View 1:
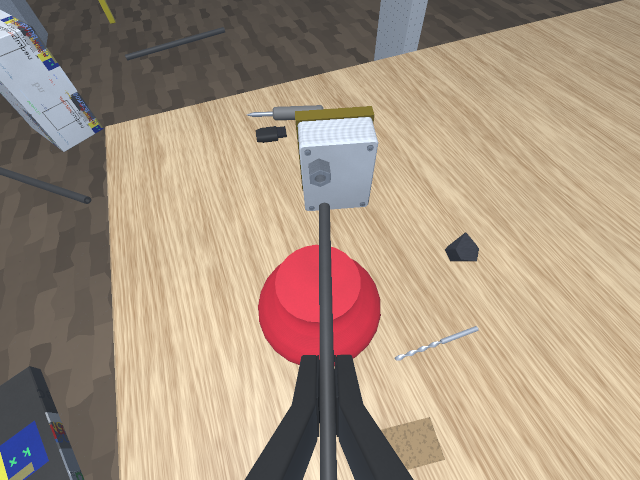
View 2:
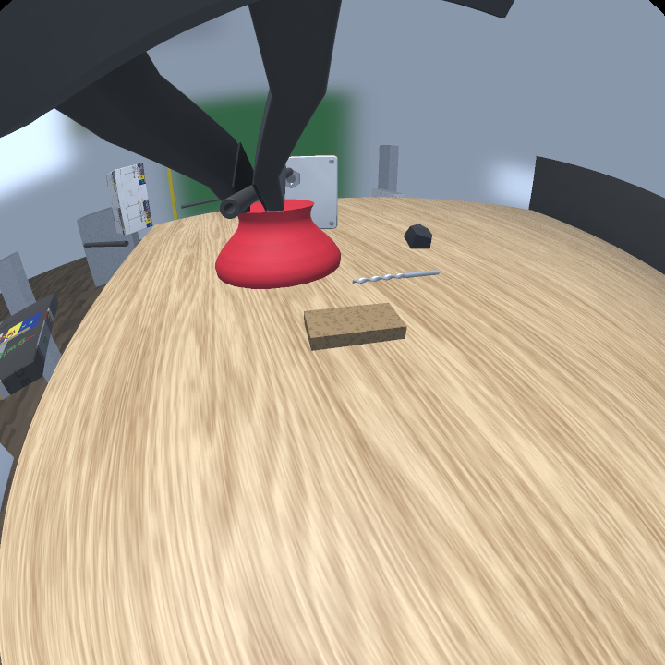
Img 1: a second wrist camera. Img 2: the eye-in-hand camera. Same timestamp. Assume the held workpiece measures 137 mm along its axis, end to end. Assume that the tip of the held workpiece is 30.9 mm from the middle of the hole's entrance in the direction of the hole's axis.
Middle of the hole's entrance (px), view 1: [320, 179]
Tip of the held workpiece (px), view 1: [324, 206]
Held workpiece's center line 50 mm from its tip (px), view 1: [325, 280]
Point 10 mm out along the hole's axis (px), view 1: [321, 189]
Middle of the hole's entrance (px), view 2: [291, 179]
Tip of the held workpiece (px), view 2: [288, 171]
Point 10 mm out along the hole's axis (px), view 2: [290, 180]
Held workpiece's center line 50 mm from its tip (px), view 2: [277, 178]
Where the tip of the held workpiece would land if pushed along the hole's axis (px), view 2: [290, 170]
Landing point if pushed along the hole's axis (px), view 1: [320, 170]
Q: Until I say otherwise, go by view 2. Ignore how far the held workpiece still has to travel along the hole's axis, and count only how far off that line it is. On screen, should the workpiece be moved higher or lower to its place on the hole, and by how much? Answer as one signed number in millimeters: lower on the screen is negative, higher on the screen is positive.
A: -7.9 mm
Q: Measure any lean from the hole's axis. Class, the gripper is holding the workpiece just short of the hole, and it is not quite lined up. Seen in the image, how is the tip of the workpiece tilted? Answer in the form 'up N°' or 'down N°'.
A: up 2°
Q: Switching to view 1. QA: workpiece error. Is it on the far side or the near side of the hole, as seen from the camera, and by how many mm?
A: Near side, 7.9 mm
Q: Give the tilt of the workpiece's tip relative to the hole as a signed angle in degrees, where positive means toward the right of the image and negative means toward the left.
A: +4°
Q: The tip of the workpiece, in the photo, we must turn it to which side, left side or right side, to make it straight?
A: left
